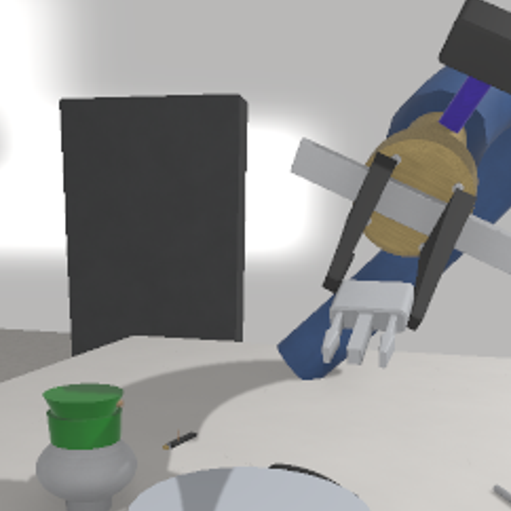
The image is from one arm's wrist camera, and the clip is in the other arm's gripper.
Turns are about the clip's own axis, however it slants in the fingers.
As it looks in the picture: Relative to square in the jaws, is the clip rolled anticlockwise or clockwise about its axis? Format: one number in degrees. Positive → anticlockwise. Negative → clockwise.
25
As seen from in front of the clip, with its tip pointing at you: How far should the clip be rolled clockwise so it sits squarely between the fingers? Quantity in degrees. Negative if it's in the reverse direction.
25
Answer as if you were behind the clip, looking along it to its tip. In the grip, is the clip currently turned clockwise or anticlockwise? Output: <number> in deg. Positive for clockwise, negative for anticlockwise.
25
